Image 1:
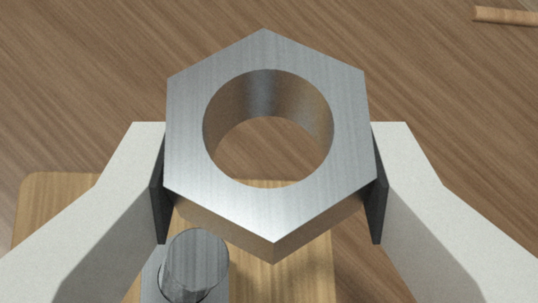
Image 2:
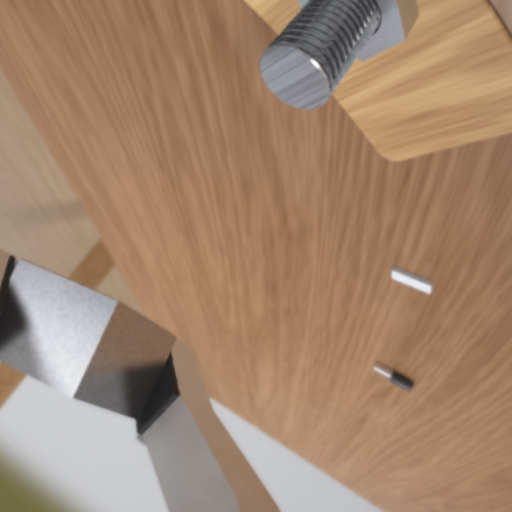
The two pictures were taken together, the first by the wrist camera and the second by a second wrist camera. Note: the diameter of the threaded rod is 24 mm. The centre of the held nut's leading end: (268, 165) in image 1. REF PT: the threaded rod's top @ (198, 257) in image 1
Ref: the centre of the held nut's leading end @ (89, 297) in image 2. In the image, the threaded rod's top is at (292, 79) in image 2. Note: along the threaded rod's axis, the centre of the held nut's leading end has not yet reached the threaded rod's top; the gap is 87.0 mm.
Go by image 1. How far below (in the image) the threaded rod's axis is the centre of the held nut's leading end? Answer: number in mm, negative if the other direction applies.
-4.5

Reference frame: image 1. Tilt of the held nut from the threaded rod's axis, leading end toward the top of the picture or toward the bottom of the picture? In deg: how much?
1° down

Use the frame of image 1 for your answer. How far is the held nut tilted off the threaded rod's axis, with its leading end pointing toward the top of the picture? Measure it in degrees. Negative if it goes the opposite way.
-1

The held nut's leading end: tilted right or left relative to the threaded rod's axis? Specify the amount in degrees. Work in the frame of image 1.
14° right
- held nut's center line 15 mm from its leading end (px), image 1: (268, 137)
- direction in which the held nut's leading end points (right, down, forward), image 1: [0.00, 0.39, 0.92]
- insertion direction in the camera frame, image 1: [-0.24, 0.37, 0.90]
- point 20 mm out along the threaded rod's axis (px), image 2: (261, 120)
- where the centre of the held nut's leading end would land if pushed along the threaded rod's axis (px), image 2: (273, 72)
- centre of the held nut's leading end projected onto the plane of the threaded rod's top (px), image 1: (211, 246)
